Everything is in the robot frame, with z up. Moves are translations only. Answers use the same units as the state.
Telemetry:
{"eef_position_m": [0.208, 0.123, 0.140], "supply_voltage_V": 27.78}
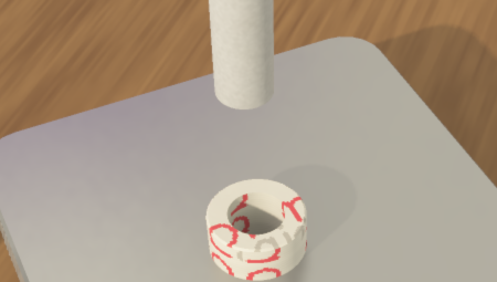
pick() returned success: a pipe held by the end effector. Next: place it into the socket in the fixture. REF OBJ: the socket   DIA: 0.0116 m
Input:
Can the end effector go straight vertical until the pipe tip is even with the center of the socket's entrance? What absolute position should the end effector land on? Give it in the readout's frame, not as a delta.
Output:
[0.208, 0.123, 0.106]
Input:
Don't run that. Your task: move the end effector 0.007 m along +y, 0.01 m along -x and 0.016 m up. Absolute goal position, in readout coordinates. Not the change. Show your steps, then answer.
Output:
Now at [0.208, 0.123, 0.140]
Move by [-0.010, 0.007, 0.016]
x: 0.208 - 0.010 = 0.198
y: 0.123 + 0.007 = 0.130
z: 0.140 + 0.016 = 0.156
Answer: [0.198, 0.130, 0.156]
